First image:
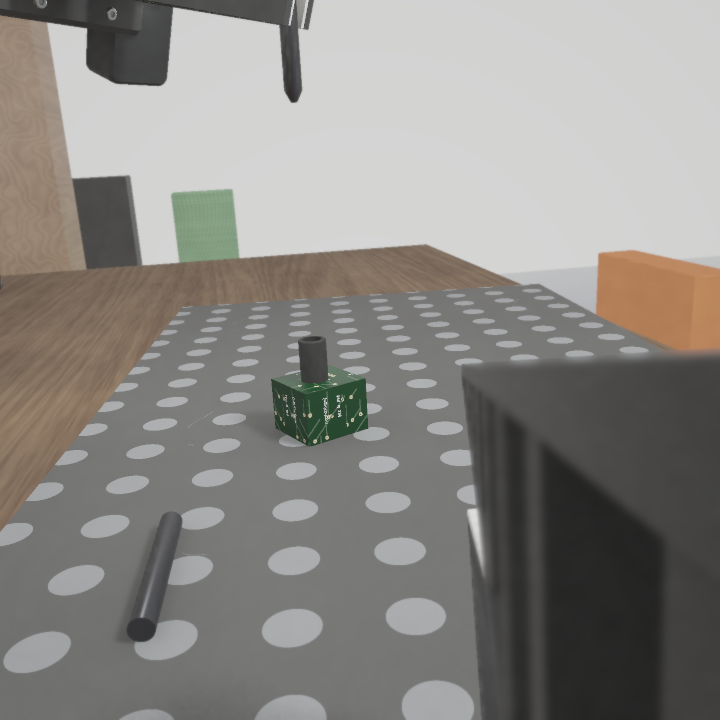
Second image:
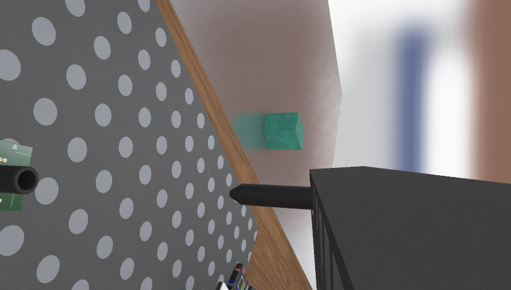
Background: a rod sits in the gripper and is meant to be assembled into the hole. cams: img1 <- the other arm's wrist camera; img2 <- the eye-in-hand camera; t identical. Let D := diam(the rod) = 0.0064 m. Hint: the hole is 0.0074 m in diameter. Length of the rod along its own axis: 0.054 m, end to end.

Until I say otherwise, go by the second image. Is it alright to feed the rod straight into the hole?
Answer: Yes. It's lined up and straight, so guide it straight in.

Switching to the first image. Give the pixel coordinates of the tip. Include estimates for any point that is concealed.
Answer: (294, 102)

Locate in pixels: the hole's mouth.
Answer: (311, 338)

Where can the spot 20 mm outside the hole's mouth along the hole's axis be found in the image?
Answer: (308, 286)

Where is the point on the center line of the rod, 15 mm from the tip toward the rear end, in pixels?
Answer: (290, 55)

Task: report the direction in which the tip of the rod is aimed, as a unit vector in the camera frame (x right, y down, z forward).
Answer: [0.05, 0.96, 0.27]

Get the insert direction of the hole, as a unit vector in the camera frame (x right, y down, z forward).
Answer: [0.05, 0.96, 0.28]

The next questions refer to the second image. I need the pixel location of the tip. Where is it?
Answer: (231, 193)

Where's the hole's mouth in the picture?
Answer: (27, 180)

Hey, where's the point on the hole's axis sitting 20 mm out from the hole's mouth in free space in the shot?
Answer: (67, 182)

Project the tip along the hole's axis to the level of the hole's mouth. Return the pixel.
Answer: (26, 180)

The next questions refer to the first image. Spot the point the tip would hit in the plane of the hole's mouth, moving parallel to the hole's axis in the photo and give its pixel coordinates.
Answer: (311, 338)
